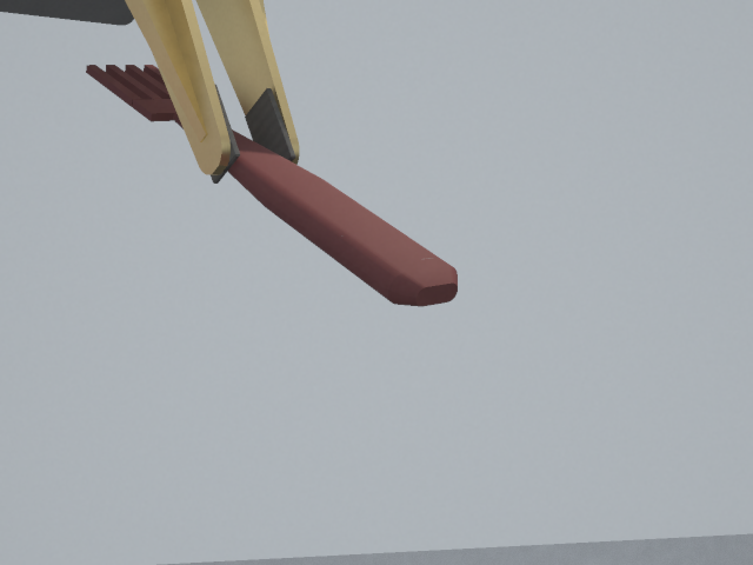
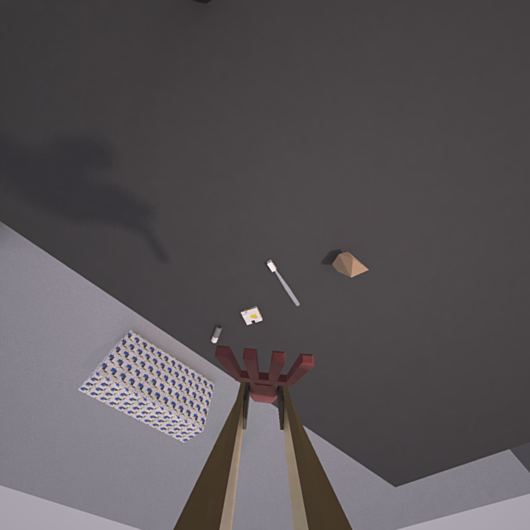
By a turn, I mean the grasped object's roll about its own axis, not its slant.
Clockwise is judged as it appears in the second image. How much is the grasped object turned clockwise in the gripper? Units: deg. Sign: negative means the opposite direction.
5
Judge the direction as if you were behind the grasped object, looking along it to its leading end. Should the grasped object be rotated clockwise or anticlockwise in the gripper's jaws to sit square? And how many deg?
anticlockwise, 5 degrees
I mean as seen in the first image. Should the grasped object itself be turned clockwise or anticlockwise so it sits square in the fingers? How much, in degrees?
clockwise, 5 degrees
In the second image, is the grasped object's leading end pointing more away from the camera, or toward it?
away
